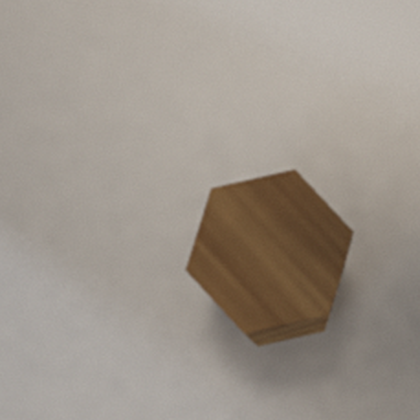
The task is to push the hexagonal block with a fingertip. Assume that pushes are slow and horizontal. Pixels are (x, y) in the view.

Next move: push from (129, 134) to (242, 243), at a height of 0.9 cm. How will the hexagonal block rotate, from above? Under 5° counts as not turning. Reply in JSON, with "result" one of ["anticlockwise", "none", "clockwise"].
{"result": "none"}
